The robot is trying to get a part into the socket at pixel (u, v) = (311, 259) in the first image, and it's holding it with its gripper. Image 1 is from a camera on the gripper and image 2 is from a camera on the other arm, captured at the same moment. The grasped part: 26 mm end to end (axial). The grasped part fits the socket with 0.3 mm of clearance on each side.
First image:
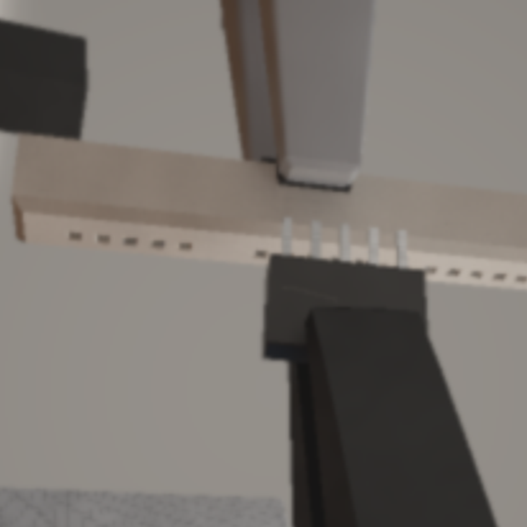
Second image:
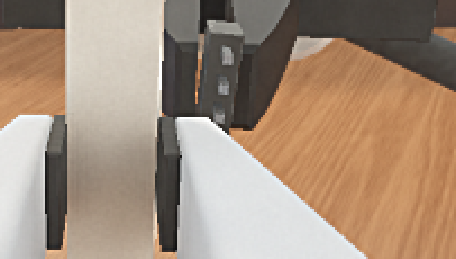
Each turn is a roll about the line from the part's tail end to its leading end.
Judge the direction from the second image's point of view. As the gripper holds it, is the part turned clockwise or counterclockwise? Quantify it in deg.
clockwise, 4°
